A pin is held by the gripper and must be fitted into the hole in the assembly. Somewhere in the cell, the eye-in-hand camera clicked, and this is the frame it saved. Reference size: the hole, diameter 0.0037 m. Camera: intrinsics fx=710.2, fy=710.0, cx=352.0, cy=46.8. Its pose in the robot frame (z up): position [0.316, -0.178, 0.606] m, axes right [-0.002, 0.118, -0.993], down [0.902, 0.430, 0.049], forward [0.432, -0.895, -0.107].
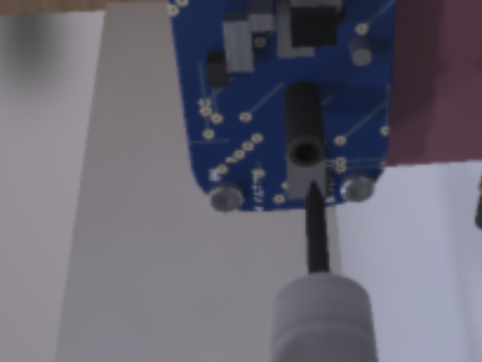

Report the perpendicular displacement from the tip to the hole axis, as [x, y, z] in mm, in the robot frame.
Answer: [1.8, -0.2, 0.4]

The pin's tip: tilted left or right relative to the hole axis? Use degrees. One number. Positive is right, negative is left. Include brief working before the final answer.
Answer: Tip at (313, 180)
20 mm back along its center line: (320, 300)
If it were straight, that would be at (326, 301)
The difference has a component of 5.5 px left
At about 8.86 px/mm, that's 5.5 / 8.86 = 0.6 mm
Its back end leans asin(0.6 / 20) = 2° that way, so its tip points right
Answer: +2

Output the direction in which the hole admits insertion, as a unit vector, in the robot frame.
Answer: [-0.11, -0.99, 0.00]

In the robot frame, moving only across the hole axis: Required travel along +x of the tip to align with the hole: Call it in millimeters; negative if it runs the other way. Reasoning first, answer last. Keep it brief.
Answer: Move right ≈ -0.5 mm, along [-0.06, 0.01, -1.00]
Move to the far side ≈ 1.8 mm, along [0.99, -0.11, -0.06]
x: -0.5 × -0.06 + 1.8 × 0.99 = 1.8 mm
Answer: +1.8

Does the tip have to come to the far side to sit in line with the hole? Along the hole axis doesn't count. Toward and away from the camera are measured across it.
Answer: Yes

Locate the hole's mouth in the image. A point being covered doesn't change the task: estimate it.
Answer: (307, 153)

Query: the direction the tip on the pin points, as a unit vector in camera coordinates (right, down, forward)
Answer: [-0.09, -0.52, 0.85]

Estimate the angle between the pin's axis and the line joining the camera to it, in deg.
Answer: 42

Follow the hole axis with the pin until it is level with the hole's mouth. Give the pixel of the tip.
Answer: (309, 143)
